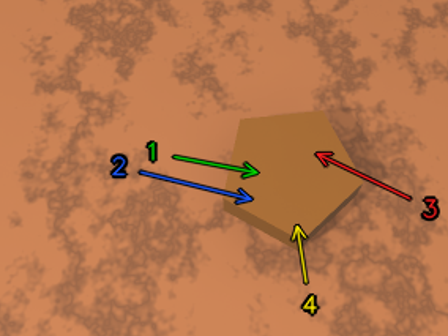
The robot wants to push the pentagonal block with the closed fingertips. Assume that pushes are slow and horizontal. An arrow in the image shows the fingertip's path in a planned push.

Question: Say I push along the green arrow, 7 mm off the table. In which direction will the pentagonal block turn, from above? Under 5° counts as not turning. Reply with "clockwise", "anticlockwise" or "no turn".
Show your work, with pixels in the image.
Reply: The push goes from [174, 156] to [256, 172].
In the image, it goes mostly right.
The center of mass is at [288, 175].
The push's line passes through the center of mass.
Pushing right, through the center of mass, slides it with almost no turn.
Answer: no turn
